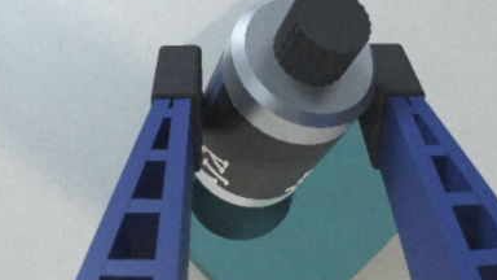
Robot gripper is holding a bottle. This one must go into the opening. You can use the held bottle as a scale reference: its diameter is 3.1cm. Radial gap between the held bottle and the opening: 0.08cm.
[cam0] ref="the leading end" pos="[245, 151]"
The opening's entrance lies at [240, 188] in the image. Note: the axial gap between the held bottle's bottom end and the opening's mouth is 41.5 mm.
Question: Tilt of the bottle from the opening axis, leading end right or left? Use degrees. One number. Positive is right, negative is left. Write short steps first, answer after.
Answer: Leading end at [245, 151]
50 mm back along its center line: [318, 40]
If it were straight, that would be at [250, 64]
The difference has a component of 67.9 px right
At about 5.34 px/mm, that's 67.9 / 5.34 = 12.7 mm
Its upper end leans asin(12.7 / 50) = 15° that way, so its leading end points left
Final answer: -15
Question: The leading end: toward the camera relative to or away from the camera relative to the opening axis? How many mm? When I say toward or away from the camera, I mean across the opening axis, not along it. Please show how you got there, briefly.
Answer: Leading end at [245, 151], opening at [240, 188]
Gap along the axis ≈ 41.5 mm
Pushed straight in, it lands at [242, 194]
Its miss has a component of 6.4 px toward the camera
Scale that way ≈ 3.16 px/mm
Offset = 6.4 / 3.16 = 2.0 mm
Final answer: 2.0 mm toward
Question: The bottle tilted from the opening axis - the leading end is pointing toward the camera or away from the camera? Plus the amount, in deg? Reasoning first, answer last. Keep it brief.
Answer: Leading end at [245, 151]
50 mm back along its center line: [318, 40]
If it were straight, that would be at [250, 64]
The difference has a component of 33.1 px away from the camera
At about 4.79 px/mm, that's 33.1 / 4.79 = 6.9 mm
Its upper end leans asin(6.9 / 50) = 8° that way, so its leading end points toward the camera
Final answer: 8 degrees toward
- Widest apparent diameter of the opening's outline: 107 px
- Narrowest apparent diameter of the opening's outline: 102 px
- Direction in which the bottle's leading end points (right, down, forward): [-0.27, 0.51, 0.82]
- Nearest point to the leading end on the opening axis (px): [242, 143]
